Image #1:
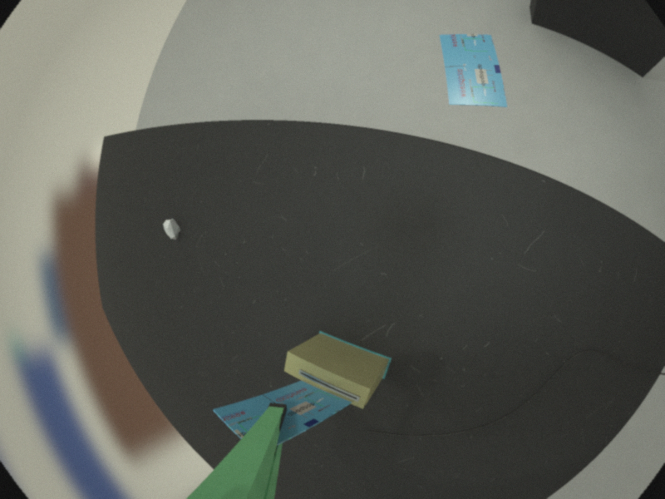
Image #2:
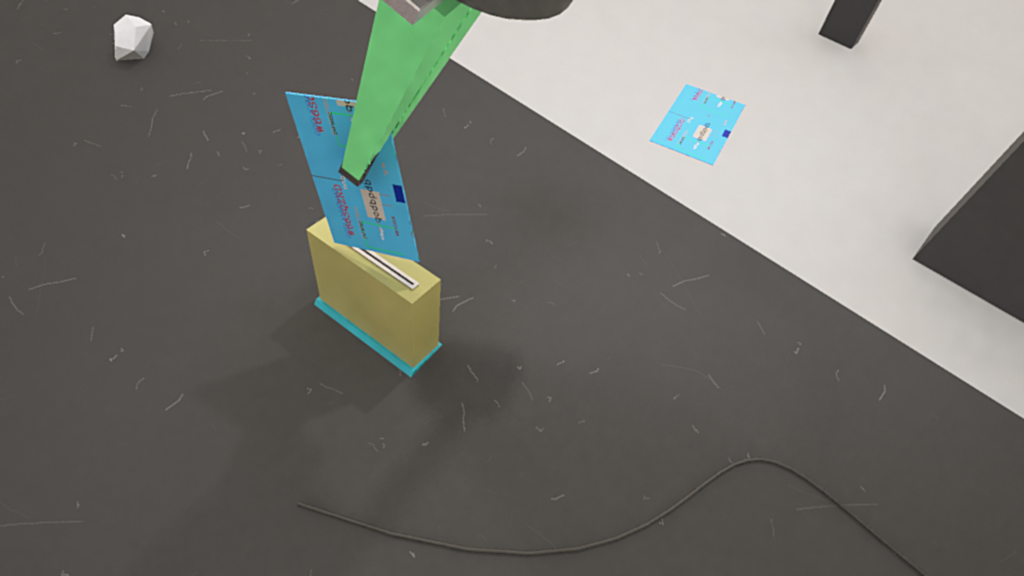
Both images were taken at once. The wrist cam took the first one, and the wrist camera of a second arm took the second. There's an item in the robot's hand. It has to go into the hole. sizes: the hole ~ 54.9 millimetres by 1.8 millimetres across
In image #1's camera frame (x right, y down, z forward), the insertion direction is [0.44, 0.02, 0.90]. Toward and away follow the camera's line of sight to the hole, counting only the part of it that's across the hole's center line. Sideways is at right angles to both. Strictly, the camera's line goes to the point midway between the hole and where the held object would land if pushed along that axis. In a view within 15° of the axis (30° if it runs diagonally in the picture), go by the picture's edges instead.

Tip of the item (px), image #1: (324, 391)
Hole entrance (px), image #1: (327, 385)
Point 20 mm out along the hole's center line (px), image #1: (315, 396)
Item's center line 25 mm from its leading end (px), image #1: (302, 401)
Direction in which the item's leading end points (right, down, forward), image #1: [0.63, 0.09, 0.77]
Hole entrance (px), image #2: (376, 258)
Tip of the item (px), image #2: (375, 251)
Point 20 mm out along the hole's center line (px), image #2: (373, 232)
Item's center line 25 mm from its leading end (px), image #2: (365, 212)
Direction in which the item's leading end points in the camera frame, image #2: [0.08, 0.75, 0.65]
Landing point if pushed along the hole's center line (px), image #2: (376, 261)
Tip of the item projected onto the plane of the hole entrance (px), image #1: (328, 387)

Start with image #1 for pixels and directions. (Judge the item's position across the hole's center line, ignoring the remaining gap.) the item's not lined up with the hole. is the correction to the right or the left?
to the left

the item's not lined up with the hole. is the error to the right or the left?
to the right

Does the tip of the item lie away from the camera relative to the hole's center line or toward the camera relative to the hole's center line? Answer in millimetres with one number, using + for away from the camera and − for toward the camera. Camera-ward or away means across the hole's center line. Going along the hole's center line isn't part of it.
0.5

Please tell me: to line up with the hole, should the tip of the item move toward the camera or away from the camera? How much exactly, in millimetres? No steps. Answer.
0.5 mm toward

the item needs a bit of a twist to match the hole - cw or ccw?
cw

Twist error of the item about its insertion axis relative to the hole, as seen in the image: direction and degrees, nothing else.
counterclockwise 13°

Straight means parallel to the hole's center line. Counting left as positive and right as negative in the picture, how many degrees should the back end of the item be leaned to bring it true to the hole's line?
-13°

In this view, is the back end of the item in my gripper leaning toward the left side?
Yes
